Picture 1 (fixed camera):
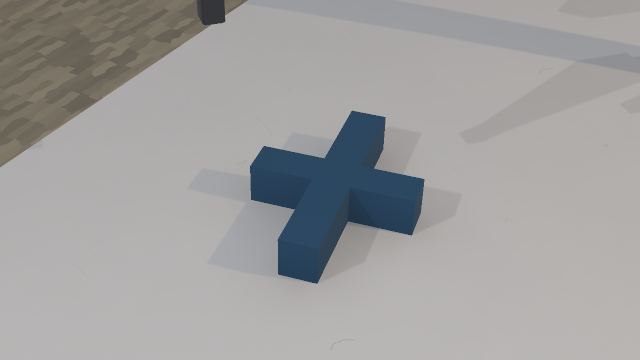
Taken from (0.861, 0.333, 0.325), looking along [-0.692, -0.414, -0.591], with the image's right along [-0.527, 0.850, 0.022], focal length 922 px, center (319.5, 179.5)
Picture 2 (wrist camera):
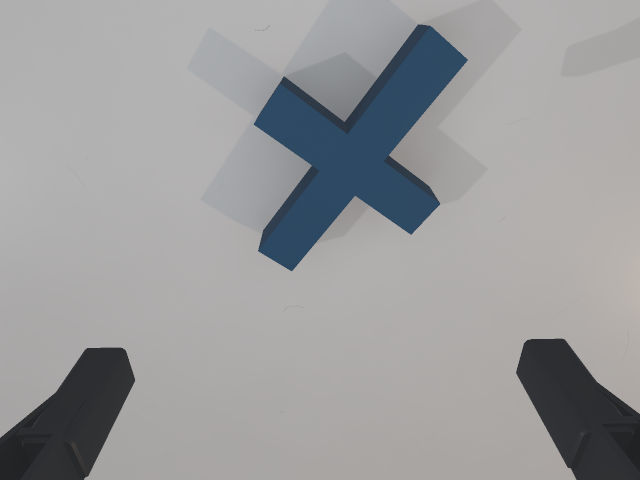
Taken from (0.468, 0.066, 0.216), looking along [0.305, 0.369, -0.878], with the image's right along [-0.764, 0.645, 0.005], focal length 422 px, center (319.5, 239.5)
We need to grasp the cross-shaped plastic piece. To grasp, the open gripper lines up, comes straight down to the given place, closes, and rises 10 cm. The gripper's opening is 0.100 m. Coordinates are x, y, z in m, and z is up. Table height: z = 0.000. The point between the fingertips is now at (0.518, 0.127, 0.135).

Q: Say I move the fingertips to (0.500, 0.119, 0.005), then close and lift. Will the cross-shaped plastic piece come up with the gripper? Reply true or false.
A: true
